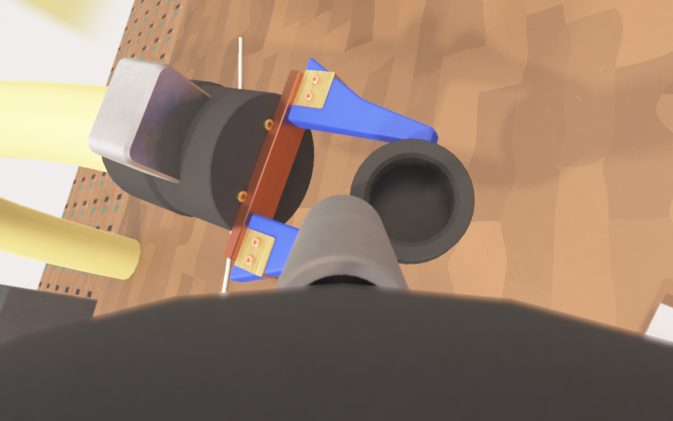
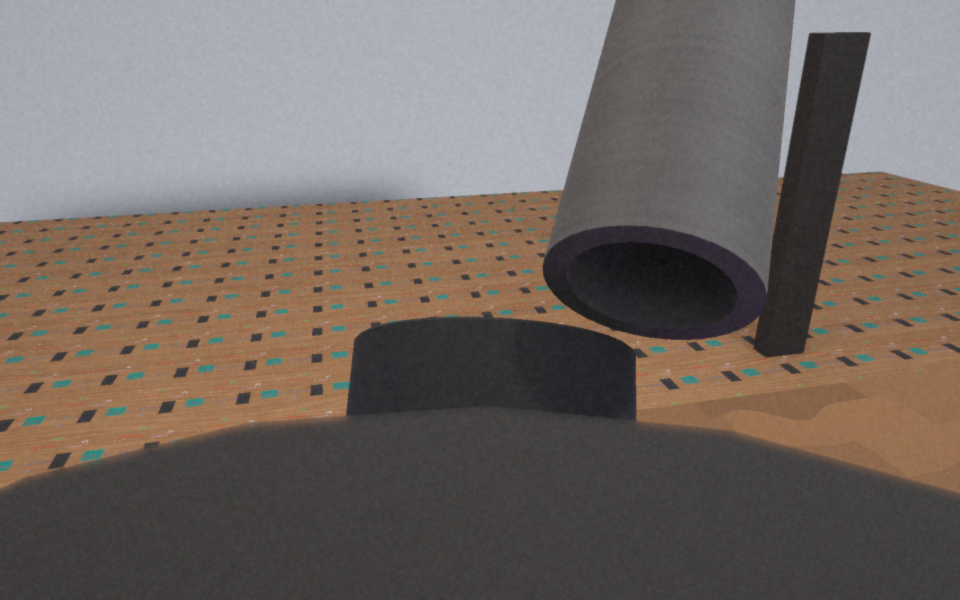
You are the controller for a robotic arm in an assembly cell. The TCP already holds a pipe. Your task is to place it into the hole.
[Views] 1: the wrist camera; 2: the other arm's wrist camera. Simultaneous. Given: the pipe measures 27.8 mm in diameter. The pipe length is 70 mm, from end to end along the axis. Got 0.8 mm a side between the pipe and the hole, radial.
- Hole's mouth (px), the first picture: [411, 199]
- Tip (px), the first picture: [342, 236]
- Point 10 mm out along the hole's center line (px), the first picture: [413, 196]
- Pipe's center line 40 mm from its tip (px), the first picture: [342, 276]
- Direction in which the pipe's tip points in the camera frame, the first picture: [0.01, -0.19, 0.98]
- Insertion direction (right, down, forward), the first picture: [0.11, 0.08, 0.99]
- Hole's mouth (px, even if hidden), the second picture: [493, 351]
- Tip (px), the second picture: [648, 289]
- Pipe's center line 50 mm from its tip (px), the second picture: [698, 24]
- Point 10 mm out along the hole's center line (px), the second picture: [496, 289]
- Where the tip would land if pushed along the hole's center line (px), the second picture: [649, 331]
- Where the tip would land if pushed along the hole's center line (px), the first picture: [343, 236]
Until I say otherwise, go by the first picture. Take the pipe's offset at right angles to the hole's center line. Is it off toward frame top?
No
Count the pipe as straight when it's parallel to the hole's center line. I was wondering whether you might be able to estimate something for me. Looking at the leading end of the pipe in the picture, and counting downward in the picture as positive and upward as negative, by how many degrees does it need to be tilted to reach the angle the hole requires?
+15°
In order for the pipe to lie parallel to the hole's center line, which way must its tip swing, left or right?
Right
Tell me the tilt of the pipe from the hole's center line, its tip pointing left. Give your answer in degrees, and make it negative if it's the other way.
5
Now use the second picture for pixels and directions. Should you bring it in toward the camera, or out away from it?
Out away from it
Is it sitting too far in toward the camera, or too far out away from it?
Too far in toward the camera
